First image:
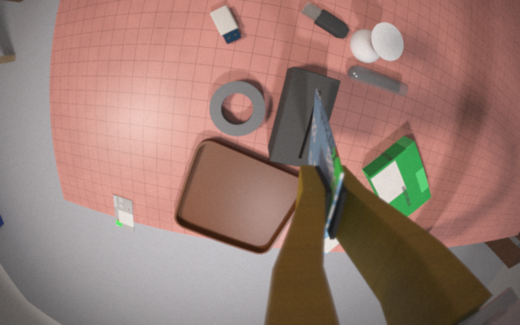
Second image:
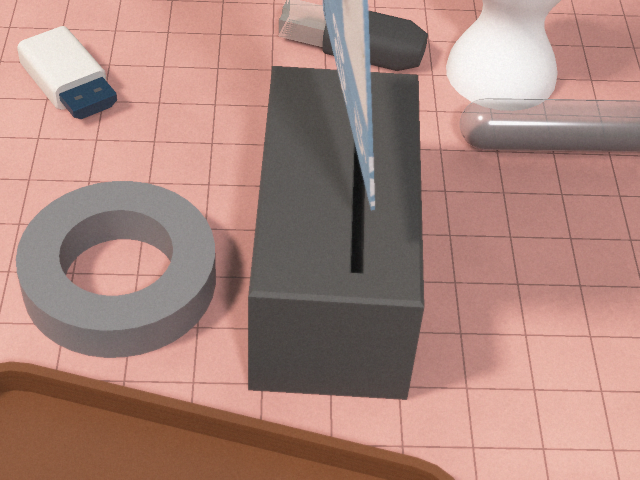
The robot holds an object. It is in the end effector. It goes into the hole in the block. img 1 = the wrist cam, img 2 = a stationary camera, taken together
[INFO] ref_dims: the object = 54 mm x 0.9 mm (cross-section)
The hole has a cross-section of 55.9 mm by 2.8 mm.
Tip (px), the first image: [312, 126]
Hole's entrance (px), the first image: [309, 125]
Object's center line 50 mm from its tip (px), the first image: [319, 171]
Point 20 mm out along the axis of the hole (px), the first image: [316, 131]
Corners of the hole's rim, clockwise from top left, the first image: [317, 90], [321, 91], [301, 158], [298, 157]
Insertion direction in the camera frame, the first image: [-0.02, -0.37, 0.93]
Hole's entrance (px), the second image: [359, 181]
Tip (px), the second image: [348, 106]
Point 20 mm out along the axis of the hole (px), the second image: [365, 118]
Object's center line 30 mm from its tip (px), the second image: [342, 24]
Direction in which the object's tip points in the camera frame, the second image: [0.06, 0.45, 0.89]
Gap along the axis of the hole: 2.05 cm
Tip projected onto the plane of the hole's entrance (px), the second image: [342, 170]
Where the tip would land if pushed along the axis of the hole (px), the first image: [306, 120]
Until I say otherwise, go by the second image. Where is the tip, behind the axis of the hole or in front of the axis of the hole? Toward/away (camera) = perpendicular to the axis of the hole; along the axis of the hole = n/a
Behind
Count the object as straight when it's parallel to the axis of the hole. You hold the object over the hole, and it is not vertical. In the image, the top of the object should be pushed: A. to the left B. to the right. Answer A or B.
B
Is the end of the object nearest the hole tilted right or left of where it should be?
right
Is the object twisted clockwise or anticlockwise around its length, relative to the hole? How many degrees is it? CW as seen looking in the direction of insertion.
Anticlockwise, 13°
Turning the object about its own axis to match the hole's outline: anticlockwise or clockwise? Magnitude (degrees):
Clockwise, 13°
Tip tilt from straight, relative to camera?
15° away from the camera.
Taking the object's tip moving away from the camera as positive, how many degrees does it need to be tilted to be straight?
-15°
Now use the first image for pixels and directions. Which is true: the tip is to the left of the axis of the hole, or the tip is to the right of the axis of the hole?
Left
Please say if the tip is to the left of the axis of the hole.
Yes
